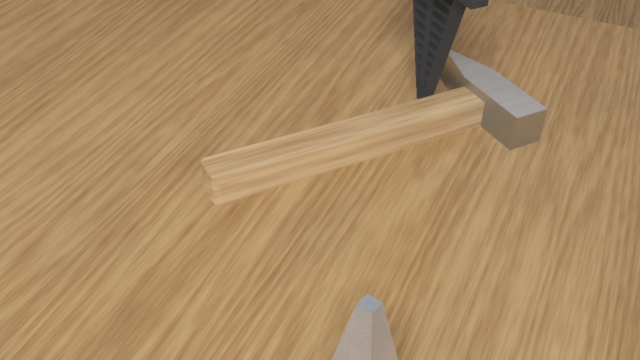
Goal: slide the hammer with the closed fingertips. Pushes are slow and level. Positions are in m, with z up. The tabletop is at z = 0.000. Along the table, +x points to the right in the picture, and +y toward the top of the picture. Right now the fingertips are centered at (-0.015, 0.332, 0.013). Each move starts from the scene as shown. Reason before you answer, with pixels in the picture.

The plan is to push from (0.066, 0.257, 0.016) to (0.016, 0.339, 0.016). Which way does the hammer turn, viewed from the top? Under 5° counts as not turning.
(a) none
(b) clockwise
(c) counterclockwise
Center of mass: (475, 104)
Path: (545, 154) to (460, 93)
Looking along the push, its line passes 0.001 m left of the center of mass.
That leaves almost no lever to turn it.
Answer: a

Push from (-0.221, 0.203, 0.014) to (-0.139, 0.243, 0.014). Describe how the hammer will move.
Center of mass: (475, 104)
Path: (138, 193) to (264, 160)
Looking along the push, its line passes 0.001 m right of the center of mass.
That leaves almost no lever to turn it.
Answer: It slides along with almost no turn.

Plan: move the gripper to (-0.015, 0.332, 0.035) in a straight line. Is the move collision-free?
Path of the gripper's tip: (423, 99) to (426, 77)
Height above the table: 0.013 m to 0.035 m
Nothing is in the way.
Answer: Yes.
